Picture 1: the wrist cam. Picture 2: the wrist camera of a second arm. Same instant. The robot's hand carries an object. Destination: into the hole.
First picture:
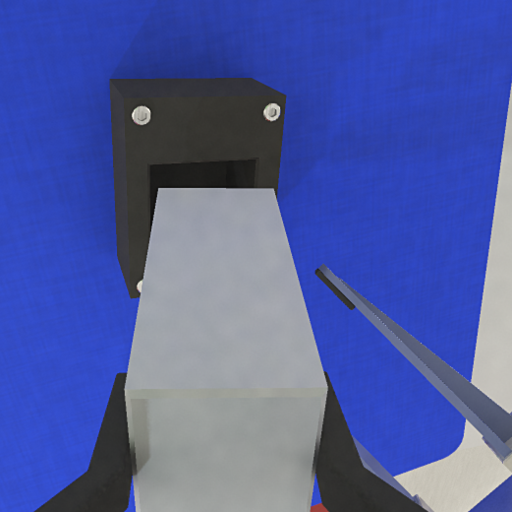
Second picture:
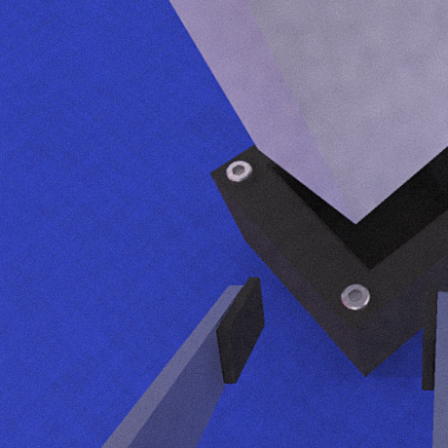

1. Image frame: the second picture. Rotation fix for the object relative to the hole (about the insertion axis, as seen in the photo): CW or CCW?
CW
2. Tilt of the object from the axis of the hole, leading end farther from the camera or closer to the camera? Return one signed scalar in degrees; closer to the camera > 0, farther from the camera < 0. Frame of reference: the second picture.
11
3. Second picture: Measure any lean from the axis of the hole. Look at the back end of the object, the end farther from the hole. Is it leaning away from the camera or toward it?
Away
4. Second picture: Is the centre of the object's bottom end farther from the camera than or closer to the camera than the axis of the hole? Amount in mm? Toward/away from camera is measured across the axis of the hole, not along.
closer, 1 mm
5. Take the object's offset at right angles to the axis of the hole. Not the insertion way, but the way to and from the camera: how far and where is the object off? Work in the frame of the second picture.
1 mm too close to the camera
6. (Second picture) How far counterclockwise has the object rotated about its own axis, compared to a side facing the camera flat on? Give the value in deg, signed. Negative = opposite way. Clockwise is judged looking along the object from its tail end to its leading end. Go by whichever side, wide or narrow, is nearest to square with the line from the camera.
26
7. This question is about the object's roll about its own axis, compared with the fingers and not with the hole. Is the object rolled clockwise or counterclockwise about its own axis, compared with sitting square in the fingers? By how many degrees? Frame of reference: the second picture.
0 degrees
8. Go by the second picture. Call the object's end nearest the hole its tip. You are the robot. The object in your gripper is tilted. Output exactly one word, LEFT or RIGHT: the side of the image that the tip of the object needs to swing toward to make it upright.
LEFT
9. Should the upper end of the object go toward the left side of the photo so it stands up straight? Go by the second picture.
No
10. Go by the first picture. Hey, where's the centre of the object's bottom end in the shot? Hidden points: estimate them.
[215, 237]
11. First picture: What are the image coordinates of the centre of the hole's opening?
[203, 214]
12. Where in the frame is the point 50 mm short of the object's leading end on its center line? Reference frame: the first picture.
[219, 324]
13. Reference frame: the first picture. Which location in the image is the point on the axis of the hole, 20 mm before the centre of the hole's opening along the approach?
[219, 236]
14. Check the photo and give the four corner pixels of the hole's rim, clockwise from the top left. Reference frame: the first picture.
[150, 165], [257, 160], [250, 256], [151, 266]
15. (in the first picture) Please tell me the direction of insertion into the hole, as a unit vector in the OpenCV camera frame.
[-0.30, -0.44, 0.85]
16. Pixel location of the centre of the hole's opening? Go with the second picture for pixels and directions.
[379, 170]
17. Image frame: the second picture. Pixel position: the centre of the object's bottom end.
[368, 136]
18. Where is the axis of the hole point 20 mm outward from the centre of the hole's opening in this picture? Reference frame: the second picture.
[374, 119]
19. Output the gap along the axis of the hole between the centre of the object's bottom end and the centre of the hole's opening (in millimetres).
16 mm
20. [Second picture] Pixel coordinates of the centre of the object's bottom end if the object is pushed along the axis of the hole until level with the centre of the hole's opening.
[372, 175]
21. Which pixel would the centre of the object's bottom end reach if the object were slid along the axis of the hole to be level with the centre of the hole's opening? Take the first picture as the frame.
[203, 220]
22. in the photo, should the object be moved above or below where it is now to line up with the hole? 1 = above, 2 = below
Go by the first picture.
1
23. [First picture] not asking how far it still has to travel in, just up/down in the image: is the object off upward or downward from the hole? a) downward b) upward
a
